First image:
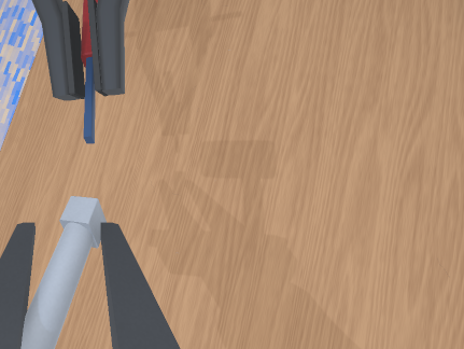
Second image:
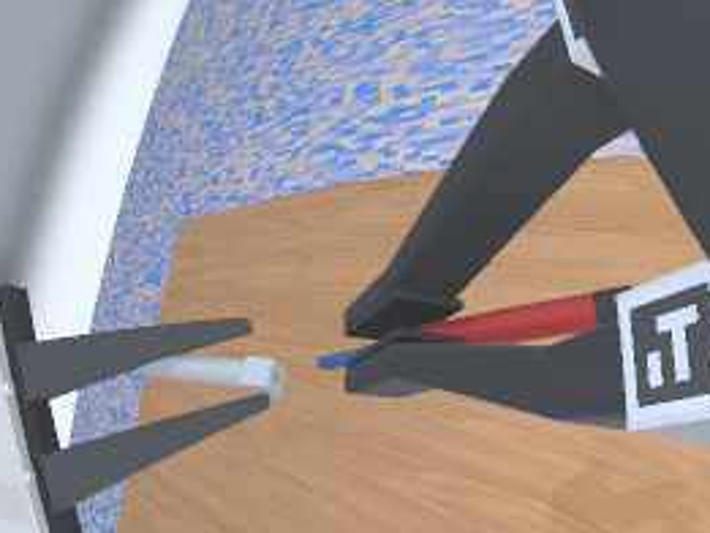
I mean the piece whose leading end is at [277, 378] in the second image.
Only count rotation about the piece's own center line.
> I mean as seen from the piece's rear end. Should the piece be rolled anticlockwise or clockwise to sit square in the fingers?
Clockwise

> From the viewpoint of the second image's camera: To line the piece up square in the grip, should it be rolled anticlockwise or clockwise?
Anticlockwise

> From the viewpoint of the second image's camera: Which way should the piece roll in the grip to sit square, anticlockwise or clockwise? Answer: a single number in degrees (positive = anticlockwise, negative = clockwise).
19

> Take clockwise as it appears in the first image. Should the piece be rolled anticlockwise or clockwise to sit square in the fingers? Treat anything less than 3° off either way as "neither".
Clockwise

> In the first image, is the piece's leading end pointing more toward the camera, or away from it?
Away
